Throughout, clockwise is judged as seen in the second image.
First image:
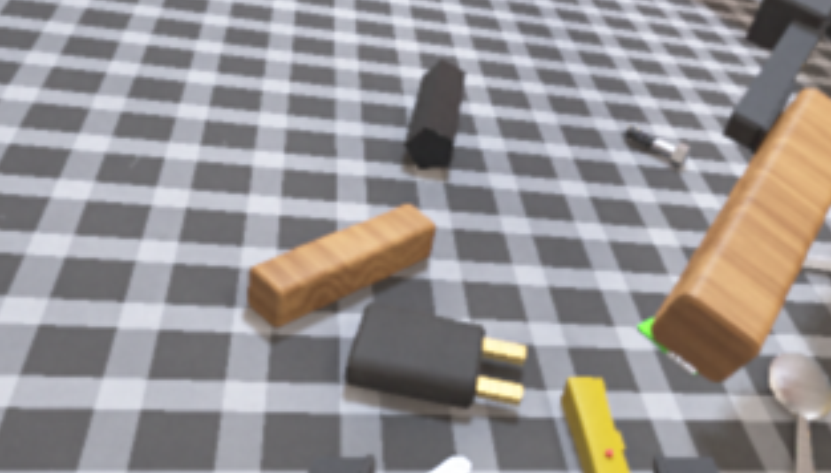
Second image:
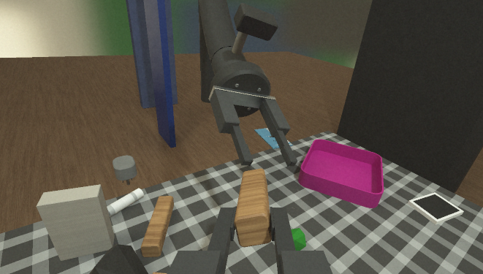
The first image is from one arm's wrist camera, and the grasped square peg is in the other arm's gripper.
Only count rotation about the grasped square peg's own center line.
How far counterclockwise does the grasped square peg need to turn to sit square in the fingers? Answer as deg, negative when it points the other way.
-11
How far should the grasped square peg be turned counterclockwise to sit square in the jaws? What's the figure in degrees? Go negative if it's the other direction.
-11
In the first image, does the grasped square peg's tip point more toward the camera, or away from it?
toward
